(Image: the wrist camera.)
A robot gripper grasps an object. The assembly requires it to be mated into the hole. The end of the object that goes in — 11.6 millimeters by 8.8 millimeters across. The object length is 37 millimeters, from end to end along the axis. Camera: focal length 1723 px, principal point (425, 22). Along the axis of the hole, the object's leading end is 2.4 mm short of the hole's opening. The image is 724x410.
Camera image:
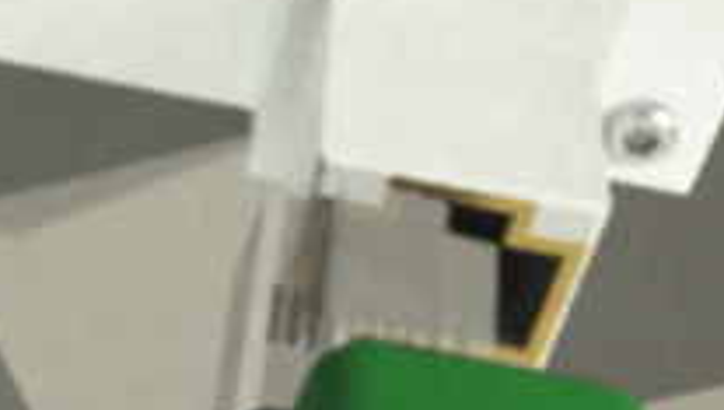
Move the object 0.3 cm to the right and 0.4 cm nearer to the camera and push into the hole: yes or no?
No. That move goes the wrong way. Swing the object's tail end 2.6° to the right and 7.7° nearer to the camera, pivoting on its leading end. Roll it 4.0° anticlockwise, as seen from its tail end. Move the object 0.3 cm to the right and 0.4 cm further from the camera. Then slide it straight in.
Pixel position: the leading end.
(364, 254)
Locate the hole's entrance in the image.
(432, 283)
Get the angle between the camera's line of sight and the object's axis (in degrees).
51.8°
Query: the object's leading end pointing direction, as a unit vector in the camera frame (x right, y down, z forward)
[0.05, -0.69, 0.72]
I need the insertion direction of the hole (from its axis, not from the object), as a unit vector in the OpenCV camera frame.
[0.00, -0.59, 0.81]
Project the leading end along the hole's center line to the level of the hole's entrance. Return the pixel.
(365, 221)
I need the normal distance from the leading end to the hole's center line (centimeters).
0.6 cm
